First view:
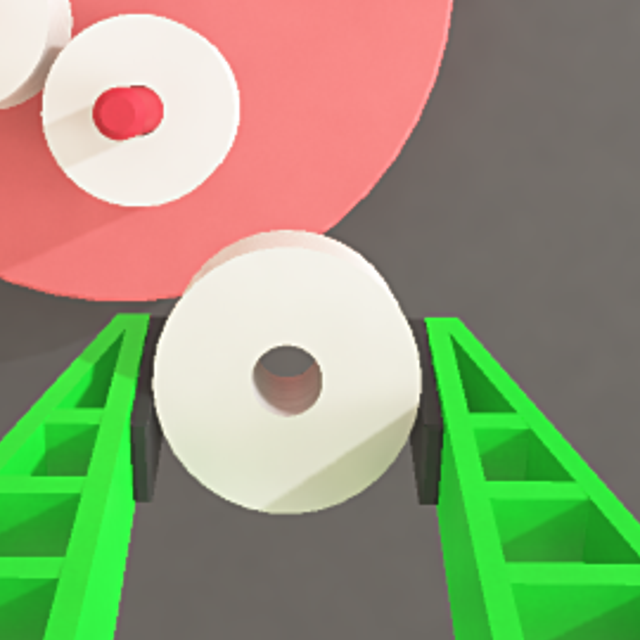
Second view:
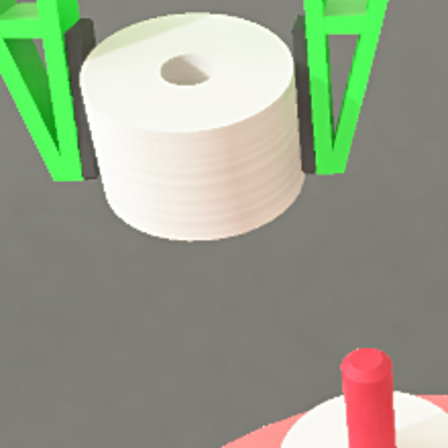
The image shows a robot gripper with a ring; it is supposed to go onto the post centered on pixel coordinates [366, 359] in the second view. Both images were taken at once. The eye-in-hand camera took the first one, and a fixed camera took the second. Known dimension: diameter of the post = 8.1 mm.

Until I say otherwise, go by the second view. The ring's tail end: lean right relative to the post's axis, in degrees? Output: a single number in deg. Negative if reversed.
0
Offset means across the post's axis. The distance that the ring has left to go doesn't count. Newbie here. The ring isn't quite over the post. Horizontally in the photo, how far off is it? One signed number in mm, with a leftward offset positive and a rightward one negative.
+22 mm
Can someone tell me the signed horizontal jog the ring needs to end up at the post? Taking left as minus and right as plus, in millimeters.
+22 mm
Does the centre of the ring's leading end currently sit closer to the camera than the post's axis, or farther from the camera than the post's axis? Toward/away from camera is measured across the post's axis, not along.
farther
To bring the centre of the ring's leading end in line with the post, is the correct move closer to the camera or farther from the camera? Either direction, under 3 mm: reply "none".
closer
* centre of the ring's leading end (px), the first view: (287, 346)
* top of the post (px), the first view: (117, 114)
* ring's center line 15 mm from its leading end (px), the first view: (287, 369)
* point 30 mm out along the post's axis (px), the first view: (83, 119)
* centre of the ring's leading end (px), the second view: (206, 178)
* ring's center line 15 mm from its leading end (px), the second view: (194, 105)
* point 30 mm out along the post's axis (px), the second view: (355, 214)
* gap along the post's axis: 13 mm
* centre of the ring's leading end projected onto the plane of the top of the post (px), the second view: (216, 238)
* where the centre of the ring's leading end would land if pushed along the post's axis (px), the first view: (287, 327)
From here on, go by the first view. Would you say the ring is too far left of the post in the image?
No
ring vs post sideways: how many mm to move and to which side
25 mm, left
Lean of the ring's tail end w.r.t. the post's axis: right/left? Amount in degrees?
0 degrees
